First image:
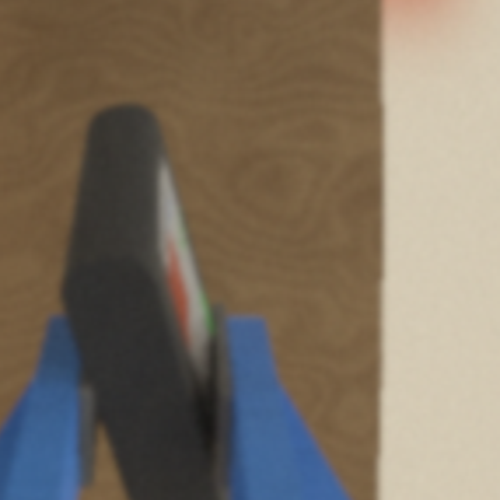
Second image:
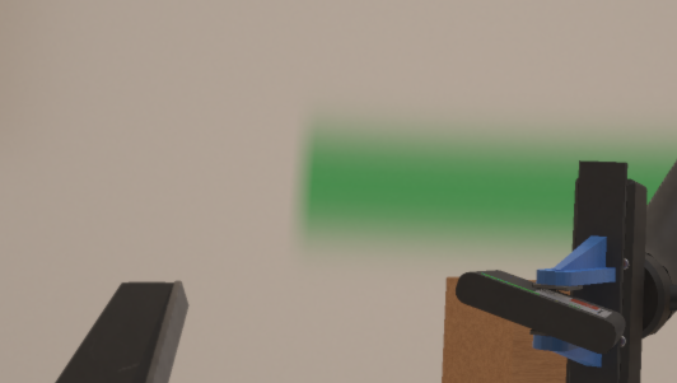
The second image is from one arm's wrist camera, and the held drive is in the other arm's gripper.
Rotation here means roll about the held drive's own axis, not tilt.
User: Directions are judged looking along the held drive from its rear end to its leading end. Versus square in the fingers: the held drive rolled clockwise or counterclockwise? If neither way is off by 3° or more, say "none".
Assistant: counterclockwise
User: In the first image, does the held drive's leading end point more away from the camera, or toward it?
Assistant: away
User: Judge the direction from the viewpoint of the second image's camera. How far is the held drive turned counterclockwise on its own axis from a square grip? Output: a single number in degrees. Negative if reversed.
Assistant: -14.9
